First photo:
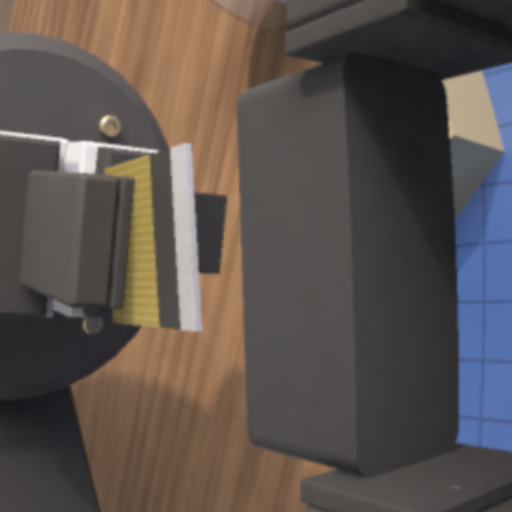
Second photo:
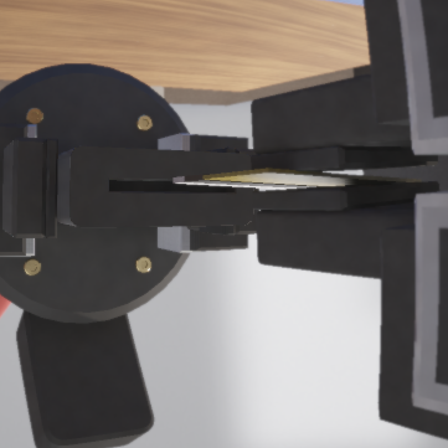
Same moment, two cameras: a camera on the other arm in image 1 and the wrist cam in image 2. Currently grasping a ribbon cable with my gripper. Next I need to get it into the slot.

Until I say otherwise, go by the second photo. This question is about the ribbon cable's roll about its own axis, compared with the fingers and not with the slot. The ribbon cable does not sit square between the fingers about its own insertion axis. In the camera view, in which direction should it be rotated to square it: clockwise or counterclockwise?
Counterclockwise
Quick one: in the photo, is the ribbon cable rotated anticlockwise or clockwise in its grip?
It's rotated clockwise in its grip.
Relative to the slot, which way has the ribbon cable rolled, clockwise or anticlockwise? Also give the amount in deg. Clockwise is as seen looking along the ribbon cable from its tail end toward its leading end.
clockwise, 2°
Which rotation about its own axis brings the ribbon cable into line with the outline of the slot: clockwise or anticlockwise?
anticlockwise
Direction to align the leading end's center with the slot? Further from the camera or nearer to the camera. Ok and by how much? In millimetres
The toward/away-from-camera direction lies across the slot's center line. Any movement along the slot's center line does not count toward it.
nearer, 2.9 mm
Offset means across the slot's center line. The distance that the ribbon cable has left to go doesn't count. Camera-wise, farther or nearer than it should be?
Farther
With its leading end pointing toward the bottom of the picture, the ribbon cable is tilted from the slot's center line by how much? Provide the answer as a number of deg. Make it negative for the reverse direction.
0
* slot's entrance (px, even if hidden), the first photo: (298, 253)
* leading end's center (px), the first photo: (193, 236)
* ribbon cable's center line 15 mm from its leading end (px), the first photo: (140, 242)
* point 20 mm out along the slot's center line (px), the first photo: (198, 258)
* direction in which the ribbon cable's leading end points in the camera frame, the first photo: [0.57, -0.05, -0.82]
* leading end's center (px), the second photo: (244, 184)
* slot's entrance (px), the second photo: (175, 186)
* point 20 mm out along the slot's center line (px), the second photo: (226, 183)
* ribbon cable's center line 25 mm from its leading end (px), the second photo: (352, 176)
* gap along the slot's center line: 20.8 mm
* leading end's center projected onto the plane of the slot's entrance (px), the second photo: (189, 187)
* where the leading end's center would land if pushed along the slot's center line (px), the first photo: (296, 226)
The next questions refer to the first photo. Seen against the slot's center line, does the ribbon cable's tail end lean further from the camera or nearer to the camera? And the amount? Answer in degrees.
0°
